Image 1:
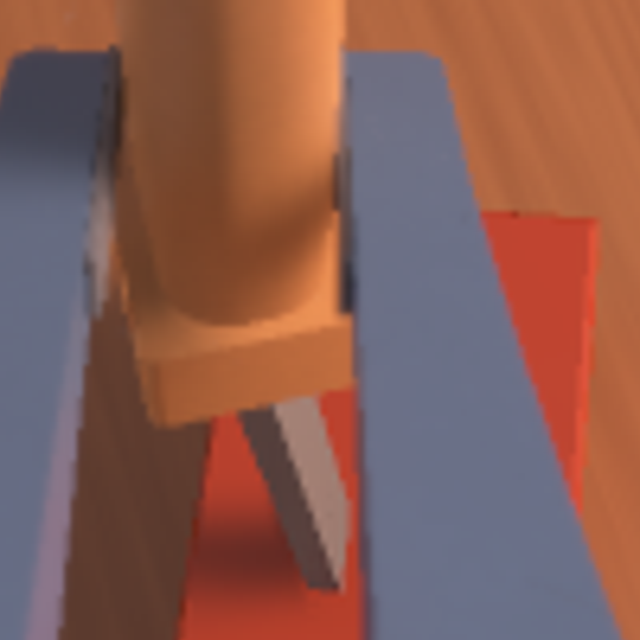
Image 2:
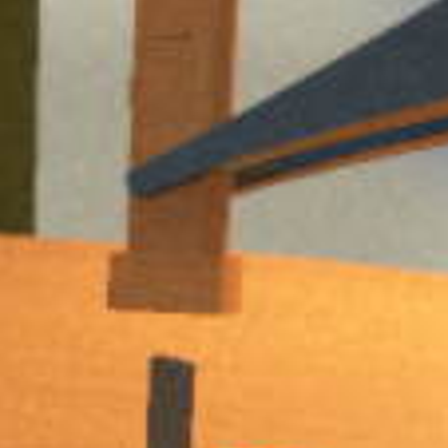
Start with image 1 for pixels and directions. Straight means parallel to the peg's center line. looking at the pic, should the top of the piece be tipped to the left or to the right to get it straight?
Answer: left
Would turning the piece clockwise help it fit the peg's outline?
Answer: Yes.
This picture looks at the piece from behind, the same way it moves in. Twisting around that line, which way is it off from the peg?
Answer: Counterclockwise.
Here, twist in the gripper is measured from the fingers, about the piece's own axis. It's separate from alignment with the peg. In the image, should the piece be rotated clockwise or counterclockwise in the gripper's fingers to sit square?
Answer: clockwise
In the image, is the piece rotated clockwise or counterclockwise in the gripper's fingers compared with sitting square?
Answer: counterclockwise
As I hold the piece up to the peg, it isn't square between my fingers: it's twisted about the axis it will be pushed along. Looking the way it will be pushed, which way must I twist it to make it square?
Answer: Clockwise
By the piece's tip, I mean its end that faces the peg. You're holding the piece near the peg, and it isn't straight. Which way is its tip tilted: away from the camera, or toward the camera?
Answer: toward
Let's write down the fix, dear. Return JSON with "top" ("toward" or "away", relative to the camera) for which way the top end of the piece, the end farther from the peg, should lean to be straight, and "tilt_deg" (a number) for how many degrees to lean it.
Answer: {"top": "toward", "tilt_deg": 2.0}
